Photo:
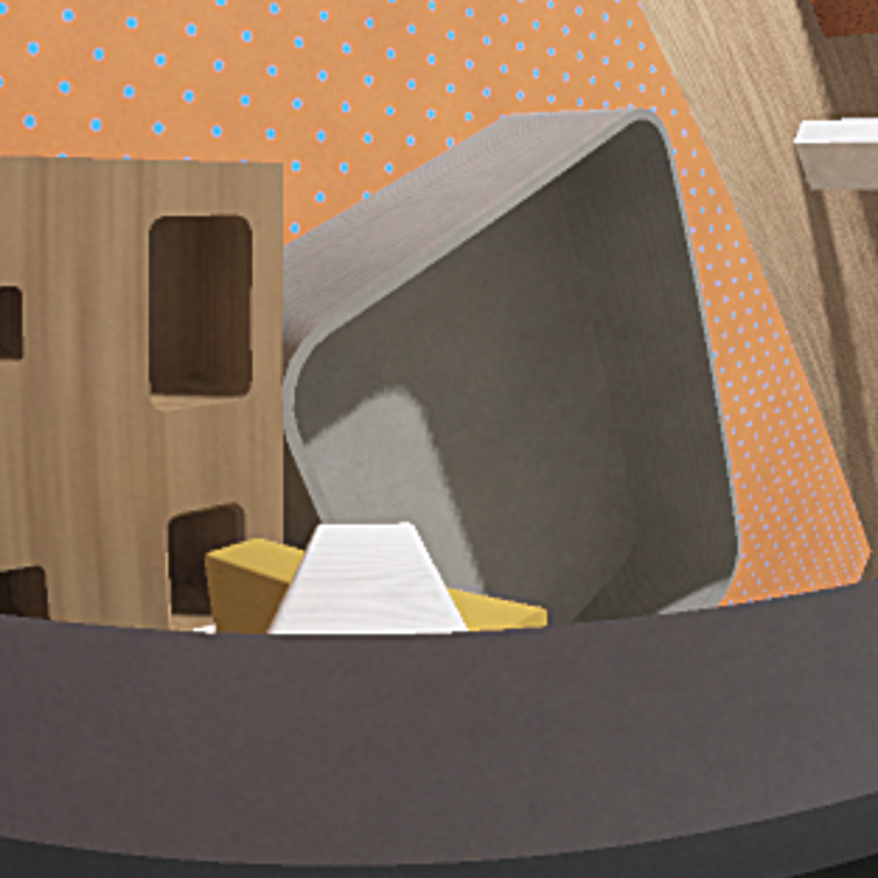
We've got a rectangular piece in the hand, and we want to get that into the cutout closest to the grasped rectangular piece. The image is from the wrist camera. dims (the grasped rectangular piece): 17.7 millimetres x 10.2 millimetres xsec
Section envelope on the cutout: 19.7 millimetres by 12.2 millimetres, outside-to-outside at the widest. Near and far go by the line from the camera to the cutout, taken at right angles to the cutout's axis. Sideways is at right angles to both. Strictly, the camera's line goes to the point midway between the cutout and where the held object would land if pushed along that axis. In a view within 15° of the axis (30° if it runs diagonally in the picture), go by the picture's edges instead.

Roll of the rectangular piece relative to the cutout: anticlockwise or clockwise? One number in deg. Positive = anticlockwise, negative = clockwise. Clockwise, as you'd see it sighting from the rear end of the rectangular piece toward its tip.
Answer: 1.7
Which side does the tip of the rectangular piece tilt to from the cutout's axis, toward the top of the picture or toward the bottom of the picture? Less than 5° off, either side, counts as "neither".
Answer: Down
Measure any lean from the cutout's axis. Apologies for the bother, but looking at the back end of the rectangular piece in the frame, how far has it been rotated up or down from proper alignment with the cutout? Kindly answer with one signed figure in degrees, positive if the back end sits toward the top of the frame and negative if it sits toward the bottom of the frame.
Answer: +7.9°
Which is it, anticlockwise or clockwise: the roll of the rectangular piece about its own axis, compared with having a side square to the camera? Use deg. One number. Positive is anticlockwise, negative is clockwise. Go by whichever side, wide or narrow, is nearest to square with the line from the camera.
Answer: 35.1
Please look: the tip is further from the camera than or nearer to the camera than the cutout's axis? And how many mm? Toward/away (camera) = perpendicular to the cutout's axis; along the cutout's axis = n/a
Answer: 0.4 mm nearer
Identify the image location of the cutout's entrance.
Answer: [207, 572]
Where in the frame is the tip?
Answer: [241, 602]
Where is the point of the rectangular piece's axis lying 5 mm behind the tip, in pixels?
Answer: [263, 610]
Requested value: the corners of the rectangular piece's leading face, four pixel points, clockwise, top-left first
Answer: [203, 554], [262, 536], [276, 645], [220, 667]
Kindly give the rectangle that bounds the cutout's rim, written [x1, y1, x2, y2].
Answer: [169, 506, 243, 638]
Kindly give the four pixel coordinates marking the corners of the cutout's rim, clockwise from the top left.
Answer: [169, 521], [239, 506], [243, 619], [175, 638]
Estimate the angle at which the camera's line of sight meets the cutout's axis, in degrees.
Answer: 38.2
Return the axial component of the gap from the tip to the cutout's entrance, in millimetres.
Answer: 10.6
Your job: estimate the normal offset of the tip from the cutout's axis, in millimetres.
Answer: 1.0
